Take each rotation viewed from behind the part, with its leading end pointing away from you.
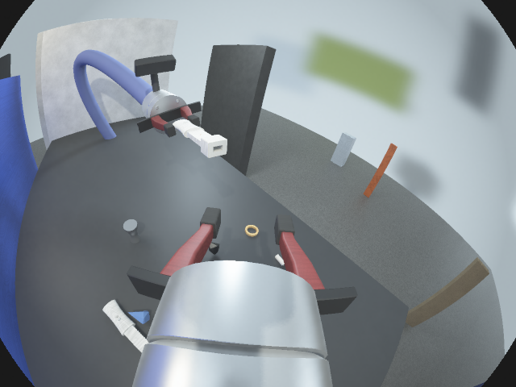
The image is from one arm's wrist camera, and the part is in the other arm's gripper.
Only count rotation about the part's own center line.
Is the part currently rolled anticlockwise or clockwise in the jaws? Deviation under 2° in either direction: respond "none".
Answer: anticlockwise
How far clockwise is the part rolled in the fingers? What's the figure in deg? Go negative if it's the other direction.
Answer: -10.8
